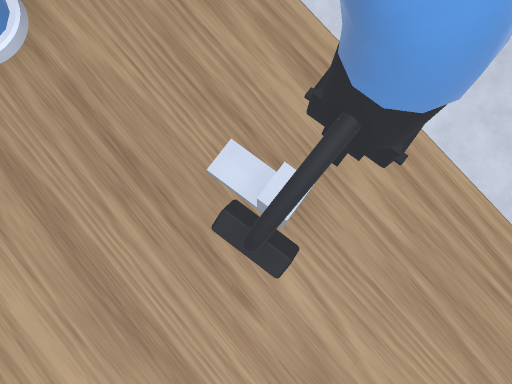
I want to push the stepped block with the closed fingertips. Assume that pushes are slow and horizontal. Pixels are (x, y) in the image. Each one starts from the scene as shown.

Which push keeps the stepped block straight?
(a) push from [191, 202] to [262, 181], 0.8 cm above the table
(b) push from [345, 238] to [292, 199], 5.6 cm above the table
(b)

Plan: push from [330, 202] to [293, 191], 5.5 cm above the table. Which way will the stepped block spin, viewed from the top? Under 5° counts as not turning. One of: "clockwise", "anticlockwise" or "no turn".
no turn

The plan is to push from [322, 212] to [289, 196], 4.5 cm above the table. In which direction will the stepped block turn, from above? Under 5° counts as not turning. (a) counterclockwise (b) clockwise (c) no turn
c

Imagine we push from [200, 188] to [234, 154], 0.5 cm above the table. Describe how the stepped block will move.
It slides, and turns clockwise by about 35° (seen from above).

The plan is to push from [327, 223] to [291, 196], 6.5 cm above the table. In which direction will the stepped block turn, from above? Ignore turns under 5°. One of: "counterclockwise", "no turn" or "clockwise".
no turn

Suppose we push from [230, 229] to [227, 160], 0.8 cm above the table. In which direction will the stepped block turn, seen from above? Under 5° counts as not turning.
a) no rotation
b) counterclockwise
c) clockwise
c
